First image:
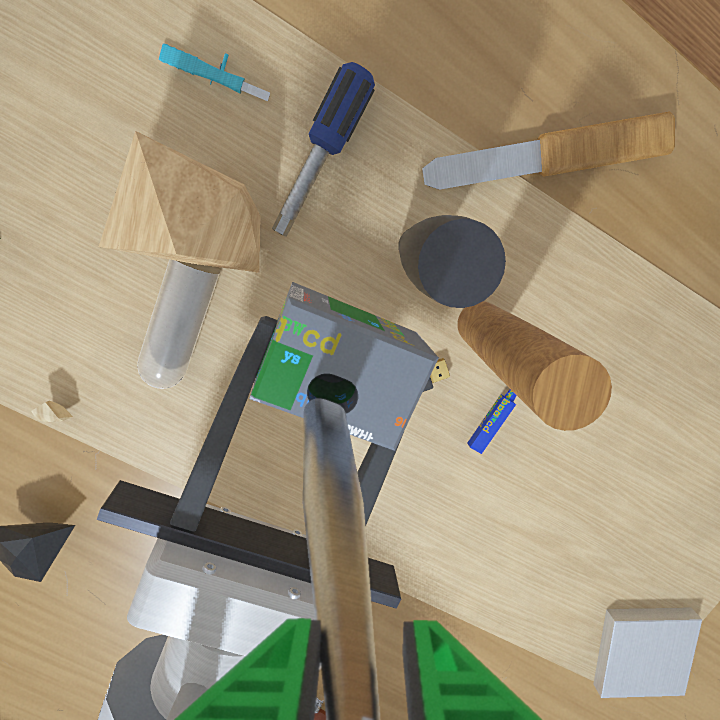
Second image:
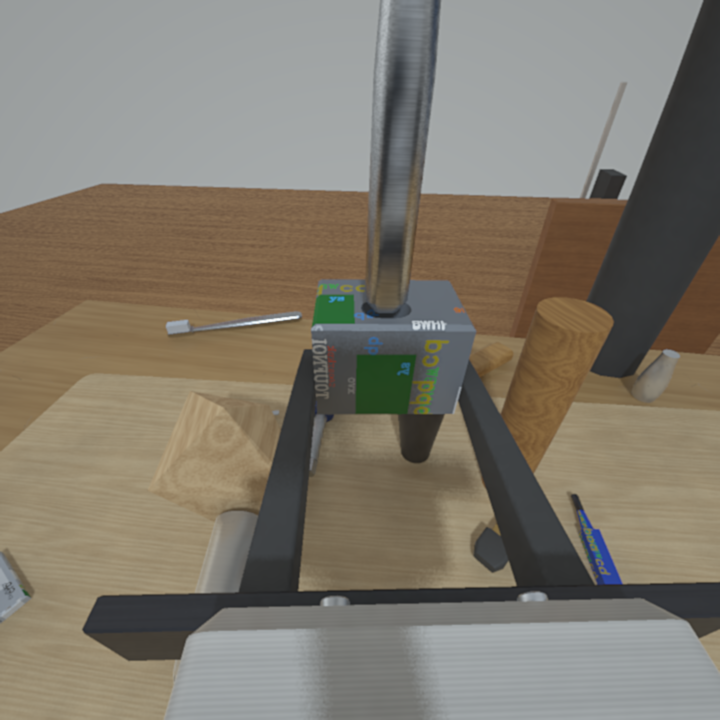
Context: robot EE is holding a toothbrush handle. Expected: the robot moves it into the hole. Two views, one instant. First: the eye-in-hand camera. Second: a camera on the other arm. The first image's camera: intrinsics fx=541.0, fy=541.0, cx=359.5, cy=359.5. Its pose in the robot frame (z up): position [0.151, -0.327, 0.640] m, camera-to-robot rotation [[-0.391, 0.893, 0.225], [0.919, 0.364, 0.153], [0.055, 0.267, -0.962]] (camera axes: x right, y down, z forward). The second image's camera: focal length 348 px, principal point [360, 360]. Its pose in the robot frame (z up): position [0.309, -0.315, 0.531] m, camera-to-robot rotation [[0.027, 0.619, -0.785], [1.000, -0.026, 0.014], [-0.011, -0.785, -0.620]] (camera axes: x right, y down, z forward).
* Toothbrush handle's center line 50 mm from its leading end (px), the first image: [331, 485]
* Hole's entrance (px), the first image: [332, 394]

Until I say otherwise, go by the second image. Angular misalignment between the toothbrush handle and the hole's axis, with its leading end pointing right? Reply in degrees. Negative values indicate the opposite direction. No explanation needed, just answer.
0

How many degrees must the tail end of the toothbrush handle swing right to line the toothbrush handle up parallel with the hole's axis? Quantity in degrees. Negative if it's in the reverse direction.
0
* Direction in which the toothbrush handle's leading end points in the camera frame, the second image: [-0.03, 0.79, 0.61]
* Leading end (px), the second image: [385, 308]

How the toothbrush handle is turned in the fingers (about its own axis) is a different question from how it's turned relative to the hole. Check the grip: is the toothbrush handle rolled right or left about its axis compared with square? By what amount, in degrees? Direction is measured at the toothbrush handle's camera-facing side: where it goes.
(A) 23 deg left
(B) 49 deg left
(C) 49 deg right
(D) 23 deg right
A
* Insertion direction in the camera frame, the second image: [-0.02, 0.79, 0.61]

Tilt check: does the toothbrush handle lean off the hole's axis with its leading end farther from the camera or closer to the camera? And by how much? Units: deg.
0 deg
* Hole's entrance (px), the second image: [386, 308]
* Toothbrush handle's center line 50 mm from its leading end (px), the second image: [400, 124]
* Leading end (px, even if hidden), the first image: [324, 410]
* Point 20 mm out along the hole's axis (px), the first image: [335, 417]
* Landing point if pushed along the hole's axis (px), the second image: [384, 316]
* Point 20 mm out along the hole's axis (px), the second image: [390, 251]
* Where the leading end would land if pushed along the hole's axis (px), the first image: [324, 407]

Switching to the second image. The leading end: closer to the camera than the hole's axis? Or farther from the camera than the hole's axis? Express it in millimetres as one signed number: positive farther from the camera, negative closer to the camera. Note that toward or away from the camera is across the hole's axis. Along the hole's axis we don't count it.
-5

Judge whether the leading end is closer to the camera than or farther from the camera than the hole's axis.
Closer

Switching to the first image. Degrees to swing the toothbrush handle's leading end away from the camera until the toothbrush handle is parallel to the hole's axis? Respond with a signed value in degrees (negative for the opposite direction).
0
